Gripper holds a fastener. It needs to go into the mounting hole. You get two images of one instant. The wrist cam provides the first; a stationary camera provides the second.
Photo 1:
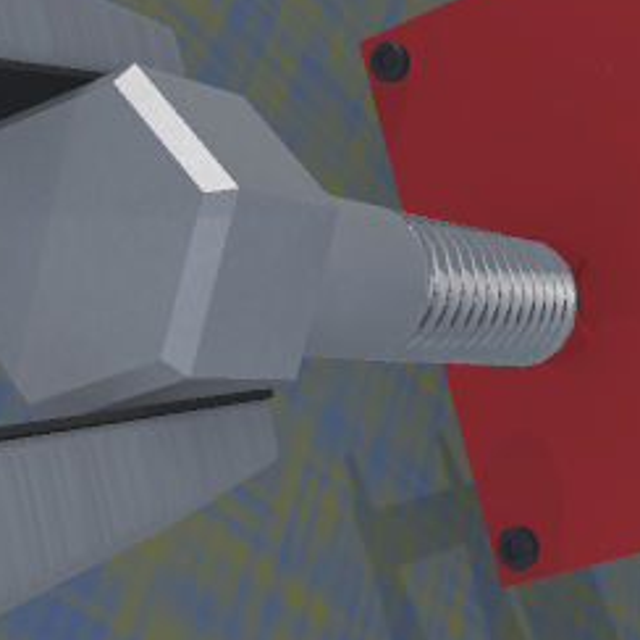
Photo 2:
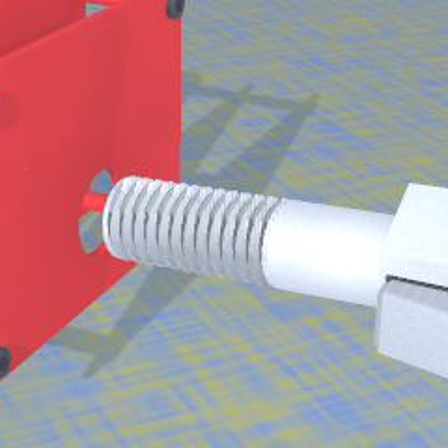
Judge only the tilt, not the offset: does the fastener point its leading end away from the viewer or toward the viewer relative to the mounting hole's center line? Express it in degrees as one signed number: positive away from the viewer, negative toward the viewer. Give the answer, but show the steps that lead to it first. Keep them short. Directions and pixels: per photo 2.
Leading end at (124, 216)
50 mm back along its center line: (321, 250)
If it were straight, that would be at (329, 259)
The difference has a component of 8.0 px toward the viewer
At about 1.35 px/mm, that's 8.0 / 1.35 = 5.9 mm
Its tail end leans asin(5.9 / 50) = 7° that way, so its leading end points away from the viewer
Final answer: 7
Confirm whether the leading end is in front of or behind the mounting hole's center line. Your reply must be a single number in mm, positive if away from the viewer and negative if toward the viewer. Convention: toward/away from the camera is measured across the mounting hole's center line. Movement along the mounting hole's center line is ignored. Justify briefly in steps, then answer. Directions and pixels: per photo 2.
Photo 2: leading end at (124, 216), mounting hole at (101, 212)
Photo 1: leading end at (523, 303), mounting hole at (542, 302)
Let g be the gap along the axis, d the offset away from photo 2's camera, and s the offset downward in photo 2
s ≈ -0.1 mm
In photo 2 it looks 5.3 mm out along the axis: 0.89 g + 0.45 d = 5.3
In photo 1 it looks 0.0 mm across the axis (down is positive): 0.97 d - 0.26 s = 0.0
Solving: g = 6.0 mm, d = 0.0 mm
Final answer: 0.0
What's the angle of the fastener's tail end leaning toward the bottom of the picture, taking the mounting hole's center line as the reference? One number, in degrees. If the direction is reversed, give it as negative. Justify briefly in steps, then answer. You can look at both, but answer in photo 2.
Leading end at (124, 216)
50 mm back along its center line: (321, 250)
If it were straight, that would be at (329, 259)
The difference has a component of 7.3 px toward the top of the picture
At about 4.67 px/mm, that's 7.3 / 4.67 = 1.6 mm
Its tail end leans asin(1.6 / 50) = 2° that way, so its leading end points toward the bottom of the picture
Final answer: -2
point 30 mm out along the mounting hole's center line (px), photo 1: (428, 311)
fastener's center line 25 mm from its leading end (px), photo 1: (433, 291)
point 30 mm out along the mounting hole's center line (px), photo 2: (219, 237)
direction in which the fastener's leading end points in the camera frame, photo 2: [-0.88, -0.14, 0.46]
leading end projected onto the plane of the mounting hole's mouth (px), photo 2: (101, 212)
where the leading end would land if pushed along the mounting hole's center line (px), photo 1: (543, 301)
